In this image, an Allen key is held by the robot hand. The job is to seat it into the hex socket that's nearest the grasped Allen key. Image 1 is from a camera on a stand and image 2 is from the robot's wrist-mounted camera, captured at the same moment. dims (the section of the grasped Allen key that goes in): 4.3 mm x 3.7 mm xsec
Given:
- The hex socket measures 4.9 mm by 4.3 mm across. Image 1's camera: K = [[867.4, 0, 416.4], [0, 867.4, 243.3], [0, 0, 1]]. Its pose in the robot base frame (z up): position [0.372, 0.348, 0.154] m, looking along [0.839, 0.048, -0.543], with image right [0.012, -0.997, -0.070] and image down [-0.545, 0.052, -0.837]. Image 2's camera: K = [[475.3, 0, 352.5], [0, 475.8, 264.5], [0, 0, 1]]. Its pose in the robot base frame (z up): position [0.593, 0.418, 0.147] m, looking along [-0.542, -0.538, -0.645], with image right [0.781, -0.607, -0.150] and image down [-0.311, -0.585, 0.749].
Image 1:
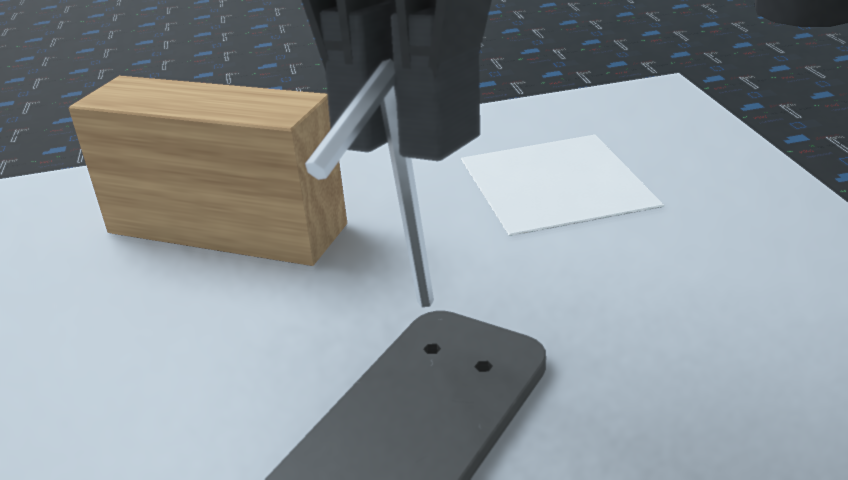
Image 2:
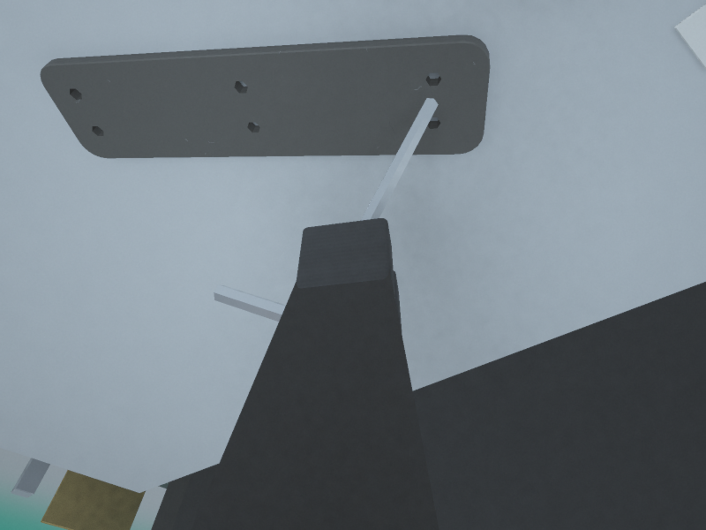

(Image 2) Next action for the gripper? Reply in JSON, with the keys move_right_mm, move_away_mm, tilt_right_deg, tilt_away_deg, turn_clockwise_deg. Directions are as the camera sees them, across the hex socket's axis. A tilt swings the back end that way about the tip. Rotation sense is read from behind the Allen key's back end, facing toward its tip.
{"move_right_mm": 0.1, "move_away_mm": 0.8, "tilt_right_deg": 16, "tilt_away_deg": -9, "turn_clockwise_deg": 3}
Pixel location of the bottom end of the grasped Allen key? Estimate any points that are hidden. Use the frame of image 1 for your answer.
x=425, y=301
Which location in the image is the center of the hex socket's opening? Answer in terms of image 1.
x=432, y=348
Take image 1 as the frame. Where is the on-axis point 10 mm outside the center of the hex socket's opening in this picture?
x=429, y=319
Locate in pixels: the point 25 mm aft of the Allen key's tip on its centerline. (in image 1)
x=415, y=241
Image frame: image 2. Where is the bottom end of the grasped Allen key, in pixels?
x=431, y=103
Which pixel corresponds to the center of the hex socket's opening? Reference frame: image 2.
x=433, y=79
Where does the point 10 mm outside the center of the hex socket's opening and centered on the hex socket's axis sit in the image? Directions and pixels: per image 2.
x=432, y=96
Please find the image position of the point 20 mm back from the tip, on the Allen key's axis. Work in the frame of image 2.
x=406, y=150
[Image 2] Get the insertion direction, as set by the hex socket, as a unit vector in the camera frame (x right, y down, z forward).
[0.15, -0.75, 0.65]
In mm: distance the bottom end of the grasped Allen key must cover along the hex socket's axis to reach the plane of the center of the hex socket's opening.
15.4 mm
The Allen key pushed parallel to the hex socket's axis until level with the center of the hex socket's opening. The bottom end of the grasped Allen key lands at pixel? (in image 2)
x=433, y=76
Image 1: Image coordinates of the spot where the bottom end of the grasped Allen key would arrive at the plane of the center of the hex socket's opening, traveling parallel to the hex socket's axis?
x=429, y=348
